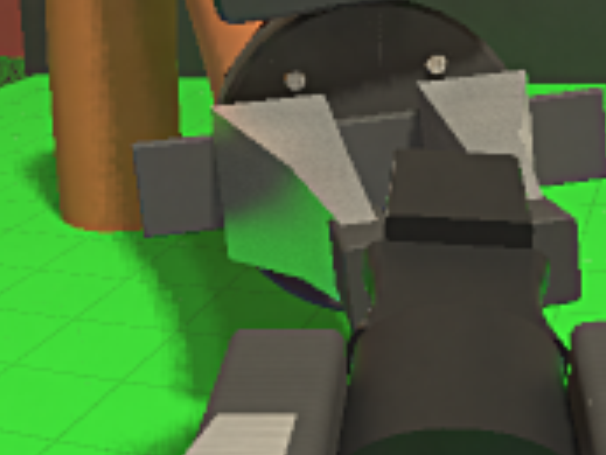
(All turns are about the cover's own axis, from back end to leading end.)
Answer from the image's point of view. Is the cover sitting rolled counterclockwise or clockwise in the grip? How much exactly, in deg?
clockwise, 5°

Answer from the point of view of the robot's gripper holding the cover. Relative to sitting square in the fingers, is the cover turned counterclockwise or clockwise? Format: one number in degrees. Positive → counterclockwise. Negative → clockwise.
-5

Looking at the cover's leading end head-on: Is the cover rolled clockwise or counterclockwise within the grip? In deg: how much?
counterclockwise, 5°
